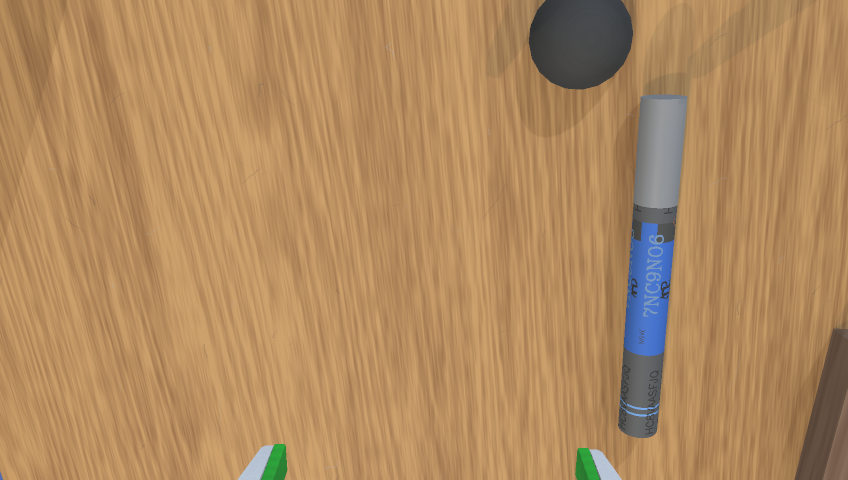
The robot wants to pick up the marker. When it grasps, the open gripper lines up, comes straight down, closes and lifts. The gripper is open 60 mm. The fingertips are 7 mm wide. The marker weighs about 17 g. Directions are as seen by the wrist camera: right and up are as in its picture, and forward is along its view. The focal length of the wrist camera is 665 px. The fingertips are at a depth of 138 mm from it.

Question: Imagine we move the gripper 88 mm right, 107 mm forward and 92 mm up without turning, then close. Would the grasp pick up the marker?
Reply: Yes.

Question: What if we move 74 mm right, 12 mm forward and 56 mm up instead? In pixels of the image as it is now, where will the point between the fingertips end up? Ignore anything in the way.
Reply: (758, 195)

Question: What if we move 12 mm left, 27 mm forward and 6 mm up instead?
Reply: (383, 399)

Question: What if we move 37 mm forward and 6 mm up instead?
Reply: (429, 388)

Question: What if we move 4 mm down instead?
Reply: (431, 477)
